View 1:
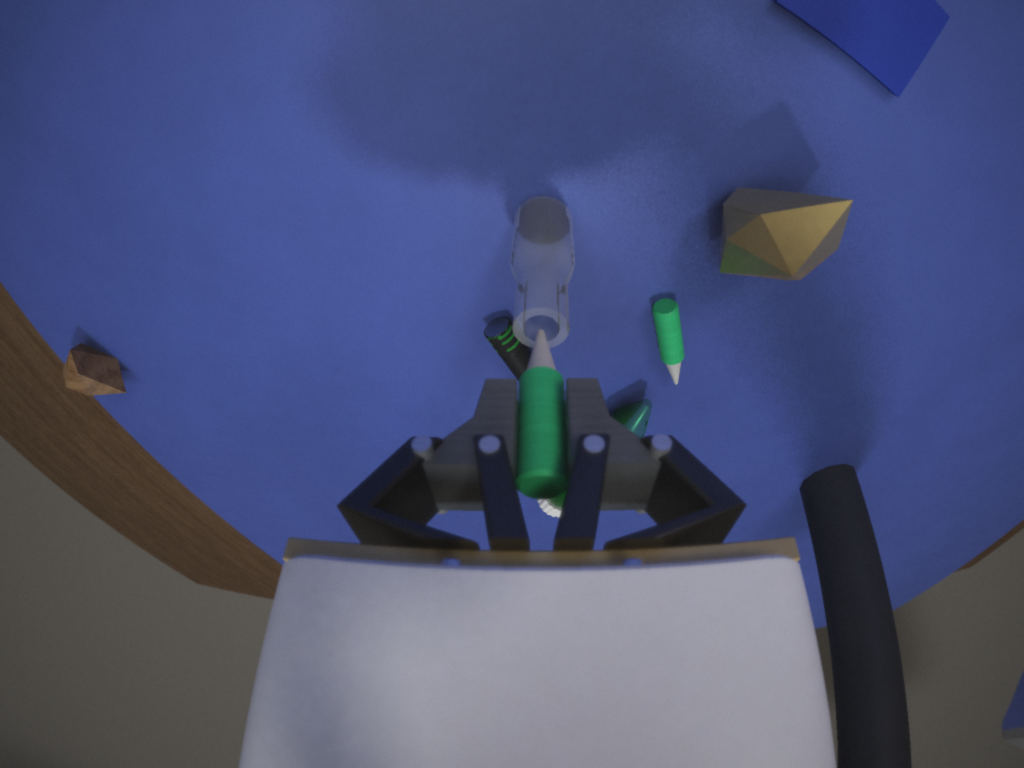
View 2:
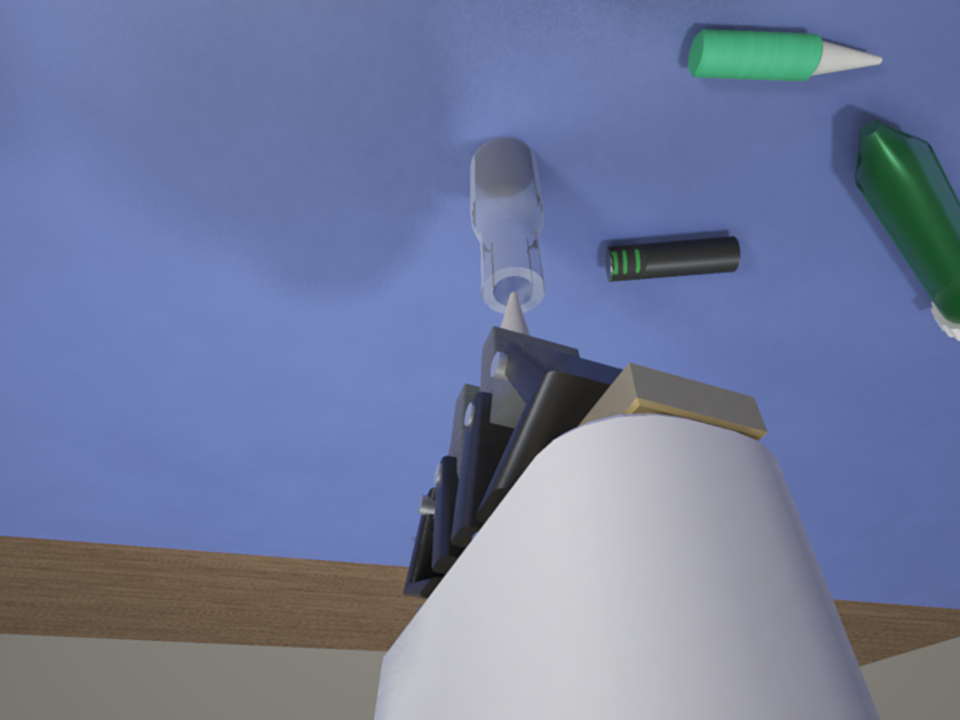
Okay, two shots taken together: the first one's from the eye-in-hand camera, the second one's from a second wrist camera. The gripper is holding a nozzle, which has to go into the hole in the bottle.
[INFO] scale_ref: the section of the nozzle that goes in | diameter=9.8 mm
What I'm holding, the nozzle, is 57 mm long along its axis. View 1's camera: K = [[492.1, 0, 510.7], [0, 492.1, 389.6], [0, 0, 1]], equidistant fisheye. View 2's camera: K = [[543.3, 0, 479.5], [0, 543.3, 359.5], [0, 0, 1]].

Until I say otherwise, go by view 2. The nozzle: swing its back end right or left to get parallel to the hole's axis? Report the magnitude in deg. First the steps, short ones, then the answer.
Leading end at (513, 294)
10 mm back along its center line: (513, 318)
If it were straight, that would be at (515, 320)
The difference has a component of 1.7 px left
At about 3.75 px/mm, that's 1.7 / 3.75 = 0.5 mm
Its back end leans asin(0.5 / 10) = 3° that way, so its leading end points right
Answer: 3 degrees right
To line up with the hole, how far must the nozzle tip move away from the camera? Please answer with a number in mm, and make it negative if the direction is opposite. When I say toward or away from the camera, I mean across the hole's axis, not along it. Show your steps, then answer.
View 2: leading end at (513, 294), hole at (513, 291)
View 1: leading end at (540, 331), hole at (541, 328)
Let g be the gap along the axis, d the offset away from view 2's camera, and s the offset to the right in view 2
s ≈ 0.0 mm
In view 2 it looks 0.9 mm out along the axis: 0.67 g + 0.74 d = 0.9
In view 1 it looks 0.0 mm across the axis (right is positive): -0.89 d + 0.45 s = 0.0
Solving: g = 1.3 mm, d = 0.0 mm
Answer: 0.0
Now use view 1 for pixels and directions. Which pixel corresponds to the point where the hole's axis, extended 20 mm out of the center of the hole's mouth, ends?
(539, 376)
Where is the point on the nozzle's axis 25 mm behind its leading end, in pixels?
(541, 390)
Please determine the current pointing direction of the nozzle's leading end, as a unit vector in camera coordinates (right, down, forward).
[0.04, -0.73, 0.69]
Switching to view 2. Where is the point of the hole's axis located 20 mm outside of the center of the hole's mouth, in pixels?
(517, 343)
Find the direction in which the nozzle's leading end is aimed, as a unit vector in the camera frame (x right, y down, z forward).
[0.04, -0.73, 0.69]
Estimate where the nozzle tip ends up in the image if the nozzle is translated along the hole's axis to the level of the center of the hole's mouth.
(513, 291)
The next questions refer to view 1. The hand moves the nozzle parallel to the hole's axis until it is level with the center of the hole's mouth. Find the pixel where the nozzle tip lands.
(541, 328)
